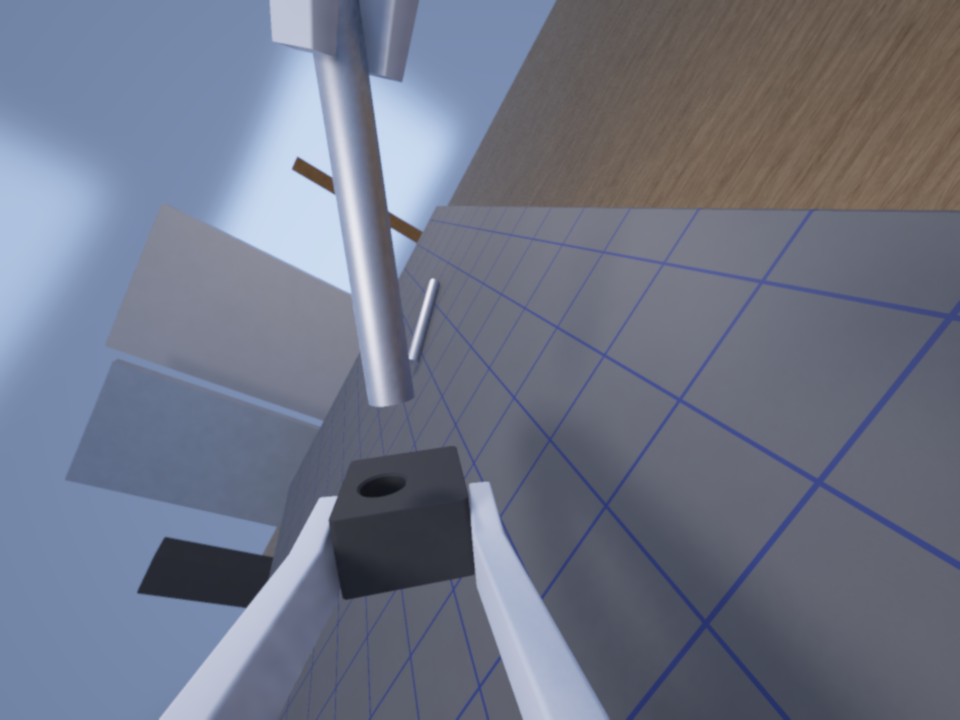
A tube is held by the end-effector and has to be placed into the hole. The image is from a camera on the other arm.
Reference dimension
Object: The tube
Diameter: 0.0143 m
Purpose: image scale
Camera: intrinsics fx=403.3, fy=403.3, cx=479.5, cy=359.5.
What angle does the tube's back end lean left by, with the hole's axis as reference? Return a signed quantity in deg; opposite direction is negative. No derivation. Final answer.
0
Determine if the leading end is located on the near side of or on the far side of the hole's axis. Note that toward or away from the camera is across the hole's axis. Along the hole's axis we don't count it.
far side
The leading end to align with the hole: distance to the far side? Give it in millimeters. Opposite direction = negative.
-3
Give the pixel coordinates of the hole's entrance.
(382, 484)
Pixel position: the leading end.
(391, 399)
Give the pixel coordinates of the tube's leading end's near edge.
(393, 405)
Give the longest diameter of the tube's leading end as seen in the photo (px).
46
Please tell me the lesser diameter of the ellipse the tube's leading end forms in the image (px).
10
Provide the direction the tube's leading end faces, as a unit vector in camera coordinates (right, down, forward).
[0.11, 0.98, 0.16]
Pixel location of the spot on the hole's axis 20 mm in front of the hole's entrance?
(373, 424)
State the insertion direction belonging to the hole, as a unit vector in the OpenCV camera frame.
[0.10, 0.98, 0.18]
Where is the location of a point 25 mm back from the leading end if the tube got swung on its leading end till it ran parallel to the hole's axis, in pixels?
(380, 320)
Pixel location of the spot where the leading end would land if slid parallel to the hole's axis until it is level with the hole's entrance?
(402, 476)
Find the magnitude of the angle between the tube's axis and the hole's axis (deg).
1
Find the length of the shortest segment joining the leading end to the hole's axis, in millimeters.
7
